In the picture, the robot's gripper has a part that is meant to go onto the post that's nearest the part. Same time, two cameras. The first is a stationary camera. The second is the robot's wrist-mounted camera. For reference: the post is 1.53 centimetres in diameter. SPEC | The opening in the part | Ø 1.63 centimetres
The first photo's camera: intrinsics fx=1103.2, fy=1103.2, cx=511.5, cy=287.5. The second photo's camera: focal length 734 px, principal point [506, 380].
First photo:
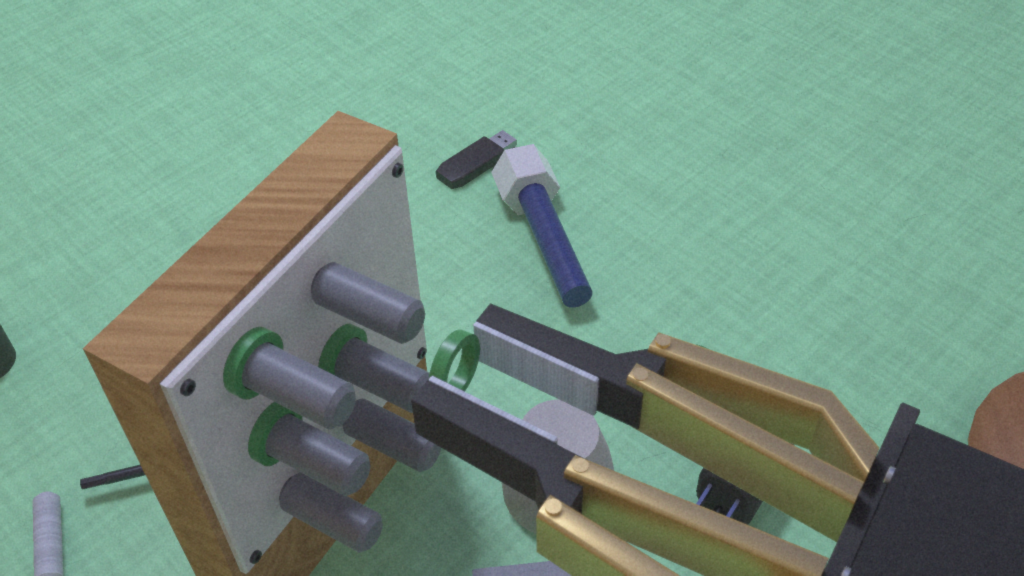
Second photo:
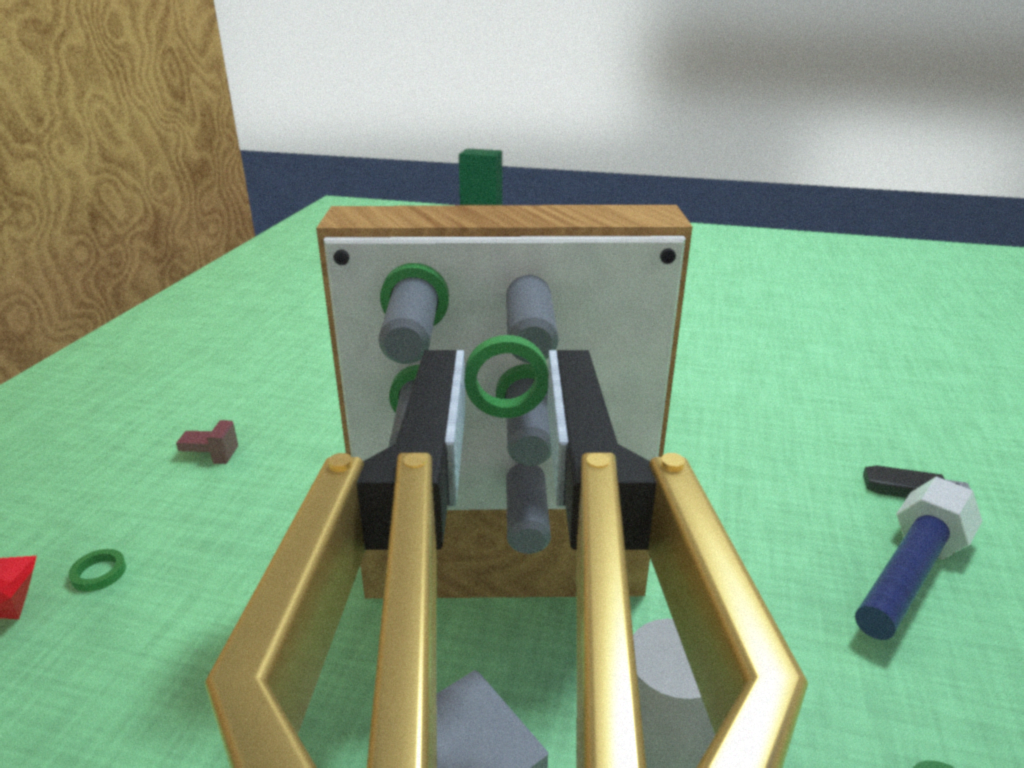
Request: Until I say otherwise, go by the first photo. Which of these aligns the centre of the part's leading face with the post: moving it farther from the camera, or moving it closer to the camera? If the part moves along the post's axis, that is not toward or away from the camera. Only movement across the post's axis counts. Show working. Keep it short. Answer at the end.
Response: The first photo: leading end at [448, 363], post at [415, 324]
The second photo: leading end at [506, 373], post at [533, 343]
Let g be the gap along the axis, d the offset away from the first photo's camera, and s the offset downward in the first photo
s ≈ 6.9 mm
In the first photo it looks 14.3 mm out along the axis: 0.91 g + 0.41 d = 14.3
In the second photo it looks 7.3 mm out along the axis: 0.45 g + 0.8 d + 0.4 s = 7.3
Solving: g = 17.6 mm, d = -4.2 mm
Answer: farther
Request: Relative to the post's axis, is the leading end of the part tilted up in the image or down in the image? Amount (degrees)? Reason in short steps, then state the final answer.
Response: Leading end at [448, 363]
10 mm back along its center line: [475, 374]
If it were straight, that would be at [475, 376]
The difference has a component of 1.5 px up in the image
At about 3.25 px/mm, that's 1.5 / 3.25 = 0.5 mm
Its rear end leans asin(0.5 / 10) = 3° that way, so its leading end points down in the image
Answer: 3° down
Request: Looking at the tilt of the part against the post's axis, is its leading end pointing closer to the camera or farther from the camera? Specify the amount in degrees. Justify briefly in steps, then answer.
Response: If it were straight, the part would be seen about 68° from end-on
It's seen about 66° from end-on
Its rear end leans 68 - 66 = 2° closer to the camera, so its leading end points farther from the camera
Answer: 2° farther
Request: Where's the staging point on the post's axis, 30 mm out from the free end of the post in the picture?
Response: [495, 360]
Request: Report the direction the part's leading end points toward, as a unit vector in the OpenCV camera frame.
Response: [-0.87, -0.32, 0.38]
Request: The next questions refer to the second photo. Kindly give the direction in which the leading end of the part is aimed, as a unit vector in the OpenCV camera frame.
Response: [-0.03, -0.45, 0.89]
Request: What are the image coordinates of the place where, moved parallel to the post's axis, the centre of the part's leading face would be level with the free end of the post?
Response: [505, 344]
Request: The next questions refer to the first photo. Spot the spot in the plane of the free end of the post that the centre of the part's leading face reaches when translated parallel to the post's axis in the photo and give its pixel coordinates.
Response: [401, 341]
